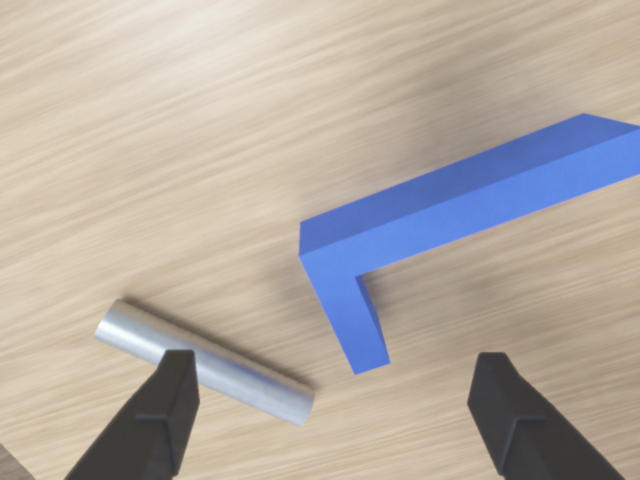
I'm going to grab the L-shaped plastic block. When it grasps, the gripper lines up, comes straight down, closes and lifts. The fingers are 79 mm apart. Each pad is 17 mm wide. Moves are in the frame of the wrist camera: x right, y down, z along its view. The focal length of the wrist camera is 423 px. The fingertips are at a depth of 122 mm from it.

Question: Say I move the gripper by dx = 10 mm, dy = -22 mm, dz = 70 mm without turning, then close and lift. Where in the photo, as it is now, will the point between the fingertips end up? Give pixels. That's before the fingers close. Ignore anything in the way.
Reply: (353, 279)

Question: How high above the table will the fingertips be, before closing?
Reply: 9 mm

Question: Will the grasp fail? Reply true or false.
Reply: false

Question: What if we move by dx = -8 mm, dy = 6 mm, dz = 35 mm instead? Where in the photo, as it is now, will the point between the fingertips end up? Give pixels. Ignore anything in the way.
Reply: (310, 364)

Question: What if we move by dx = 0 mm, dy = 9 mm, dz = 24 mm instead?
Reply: (333, 380)

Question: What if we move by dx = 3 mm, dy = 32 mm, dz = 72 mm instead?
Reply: (335, 396)

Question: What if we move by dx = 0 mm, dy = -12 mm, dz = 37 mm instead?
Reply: (332, 314)

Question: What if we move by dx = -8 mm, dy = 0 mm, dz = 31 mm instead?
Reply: (310, 350)

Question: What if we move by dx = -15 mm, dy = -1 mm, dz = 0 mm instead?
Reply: (285, 376)
